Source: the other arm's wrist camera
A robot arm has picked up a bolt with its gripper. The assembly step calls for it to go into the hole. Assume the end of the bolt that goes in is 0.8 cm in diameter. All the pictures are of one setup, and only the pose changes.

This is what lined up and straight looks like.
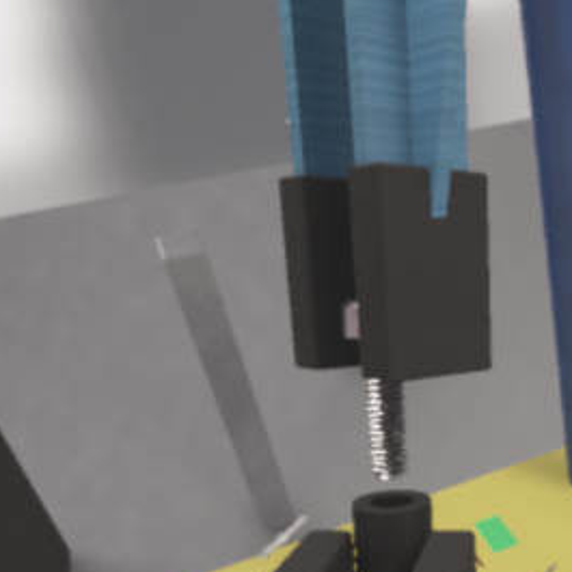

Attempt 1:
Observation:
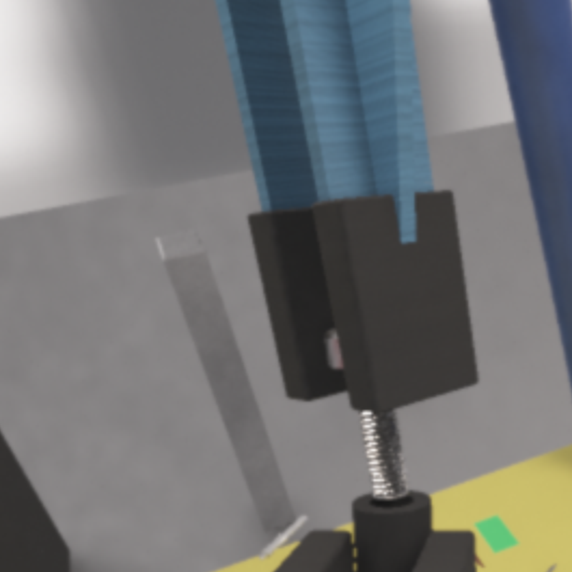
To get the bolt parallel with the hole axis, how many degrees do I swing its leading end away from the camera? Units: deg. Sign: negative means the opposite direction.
-2
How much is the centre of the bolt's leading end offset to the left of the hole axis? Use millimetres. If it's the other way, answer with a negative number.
-0.1
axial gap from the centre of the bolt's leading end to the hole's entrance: 1.1 mm

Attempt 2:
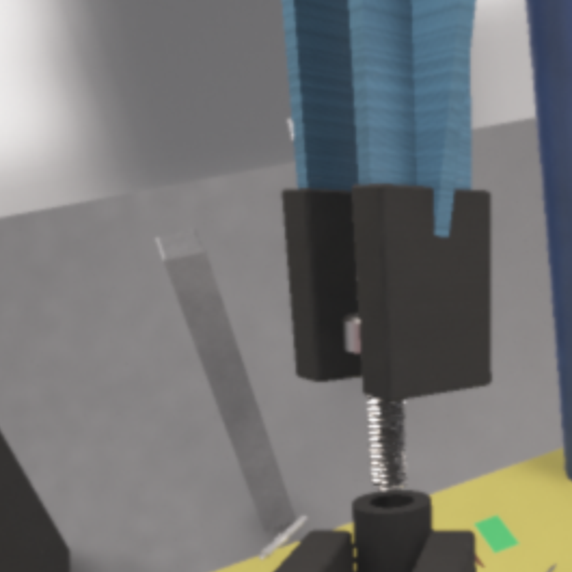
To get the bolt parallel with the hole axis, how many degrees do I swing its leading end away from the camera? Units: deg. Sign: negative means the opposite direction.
-2
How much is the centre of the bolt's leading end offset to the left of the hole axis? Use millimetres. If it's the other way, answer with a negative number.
0.3
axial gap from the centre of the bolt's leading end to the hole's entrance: 3.1 mm

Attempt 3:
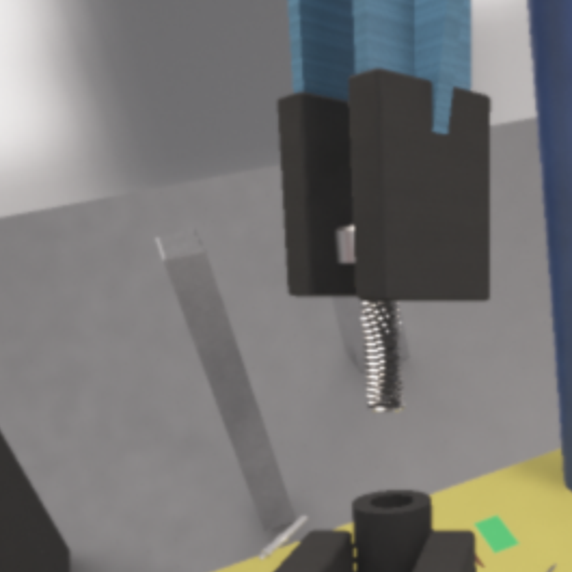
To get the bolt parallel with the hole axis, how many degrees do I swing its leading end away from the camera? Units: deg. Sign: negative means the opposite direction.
0
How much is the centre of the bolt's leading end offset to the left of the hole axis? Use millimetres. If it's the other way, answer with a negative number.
0.1
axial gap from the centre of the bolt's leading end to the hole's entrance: 19.7 mm

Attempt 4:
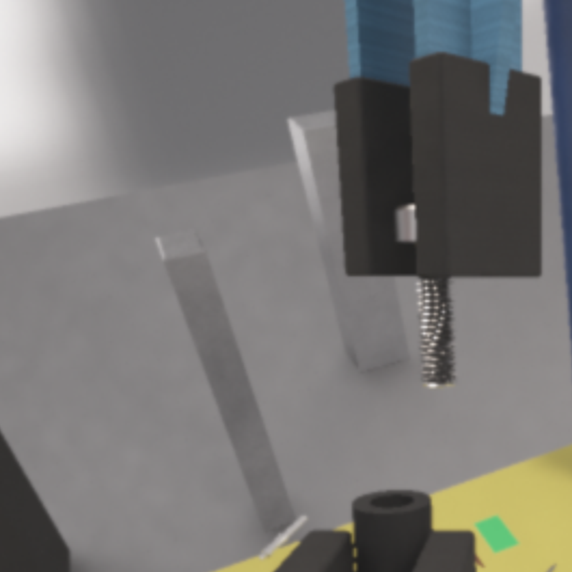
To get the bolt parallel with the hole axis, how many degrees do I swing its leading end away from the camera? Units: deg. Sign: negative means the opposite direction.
0
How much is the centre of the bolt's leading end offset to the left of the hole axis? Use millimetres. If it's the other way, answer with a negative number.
-11.0
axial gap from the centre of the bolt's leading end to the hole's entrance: 23.7 mm

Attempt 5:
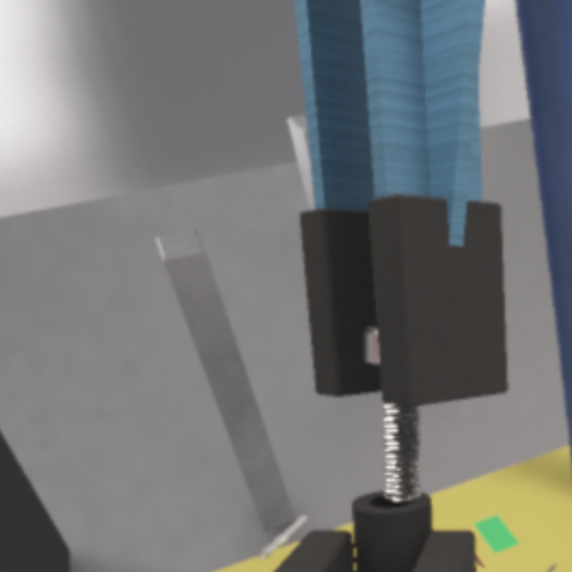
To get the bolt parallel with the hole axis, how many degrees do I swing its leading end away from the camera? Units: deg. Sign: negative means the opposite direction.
1
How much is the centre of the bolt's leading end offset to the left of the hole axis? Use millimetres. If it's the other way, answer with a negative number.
-2.3
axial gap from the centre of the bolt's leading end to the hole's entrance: 0.3 mm

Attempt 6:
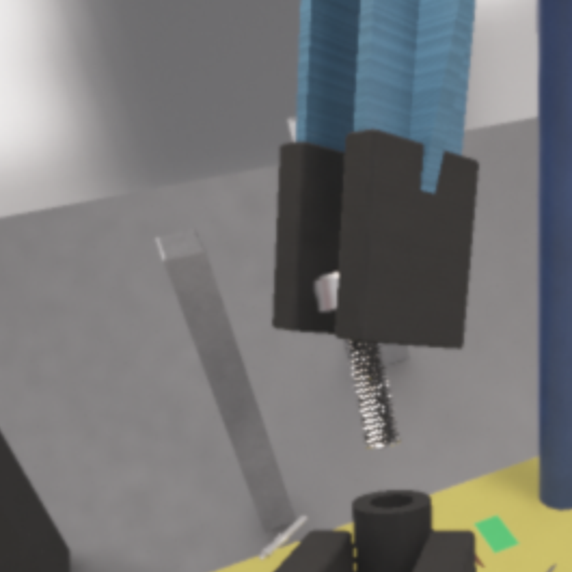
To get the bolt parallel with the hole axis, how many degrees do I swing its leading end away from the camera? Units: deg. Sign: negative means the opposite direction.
5
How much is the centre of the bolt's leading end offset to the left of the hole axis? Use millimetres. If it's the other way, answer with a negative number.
1.1
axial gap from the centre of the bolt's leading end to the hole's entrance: 11.4 mm
